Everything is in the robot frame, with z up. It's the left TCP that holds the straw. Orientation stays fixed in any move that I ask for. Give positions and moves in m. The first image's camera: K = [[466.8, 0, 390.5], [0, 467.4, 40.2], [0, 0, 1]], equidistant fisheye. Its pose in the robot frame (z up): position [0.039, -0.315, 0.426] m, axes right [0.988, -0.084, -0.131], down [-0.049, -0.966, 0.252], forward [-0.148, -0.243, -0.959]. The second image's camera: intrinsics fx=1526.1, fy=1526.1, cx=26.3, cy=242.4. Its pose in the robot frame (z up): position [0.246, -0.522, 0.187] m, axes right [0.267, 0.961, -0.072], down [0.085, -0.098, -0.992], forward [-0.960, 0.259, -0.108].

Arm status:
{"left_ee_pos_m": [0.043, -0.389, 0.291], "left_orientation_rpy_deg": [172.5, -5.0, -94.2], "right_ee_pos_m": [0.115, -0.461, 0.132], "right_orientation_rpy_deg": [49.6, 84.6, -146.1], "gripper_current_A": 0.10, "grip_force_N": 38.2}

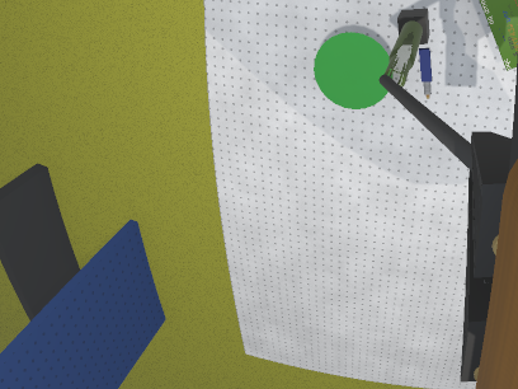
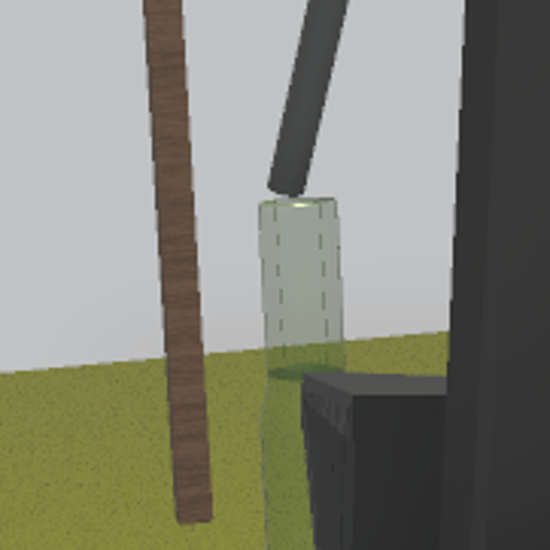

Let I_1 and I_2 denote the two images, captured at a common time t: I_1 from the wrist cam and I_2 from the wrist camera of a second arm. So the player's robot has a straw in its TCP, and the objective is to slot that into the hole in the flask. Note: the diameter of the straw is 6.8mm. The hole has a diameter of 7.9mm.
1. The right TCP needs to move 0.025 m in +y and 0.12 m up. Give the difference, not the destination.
[0.000, 0.025, 0.120]

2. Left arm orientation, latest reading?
[172.5, -5.0, -94.2]
